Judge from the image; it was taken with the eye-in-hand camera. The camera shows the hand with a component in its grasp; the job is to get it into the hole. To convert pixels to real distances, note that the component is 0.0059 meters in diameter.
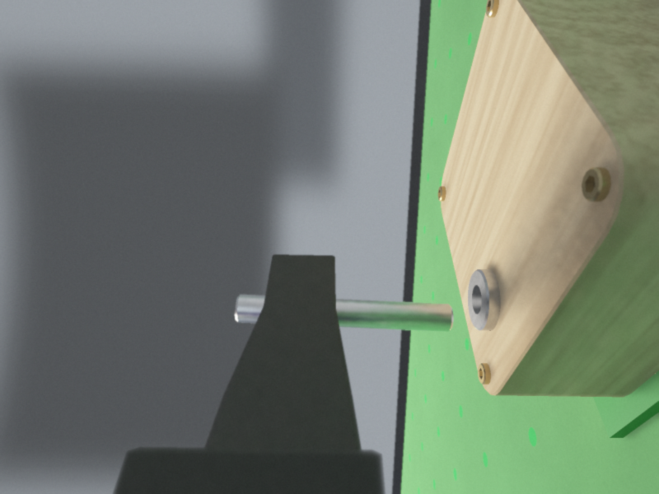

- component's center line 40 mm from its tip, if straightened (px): (261,315)
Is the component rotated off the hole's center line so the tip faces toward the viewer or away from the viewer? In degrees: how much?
away, 1.2°
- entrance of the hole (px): (476,299)
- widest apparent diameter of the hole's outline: 29 px
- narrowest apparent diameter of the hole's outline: 10 px
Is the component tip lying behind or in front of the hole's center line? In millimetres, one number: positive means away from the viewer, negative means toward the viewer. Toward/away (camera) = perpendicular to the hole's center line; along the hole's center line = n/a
0.9
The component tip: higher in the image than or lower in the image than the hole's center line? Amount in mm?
lower, 4.0 mm
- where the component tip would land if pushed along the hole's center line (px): (475,318)
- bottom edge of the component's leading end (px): (449,329)
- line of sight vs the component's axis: 73.4°
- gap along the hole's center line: 5.5 mm
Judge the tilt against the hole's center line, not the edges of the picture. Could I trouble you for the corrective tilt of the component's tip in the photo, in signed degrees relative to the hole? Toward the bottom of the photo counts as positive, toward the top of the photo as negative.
-1.8°
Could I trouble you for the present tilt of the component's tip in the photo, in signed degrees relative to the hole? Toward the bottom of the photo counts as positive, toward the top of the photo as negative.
+1.8°
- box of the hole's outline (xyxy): [471, 284, 481, 314]
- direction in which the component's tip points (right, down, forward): [1.00, 0.05, 0.03]
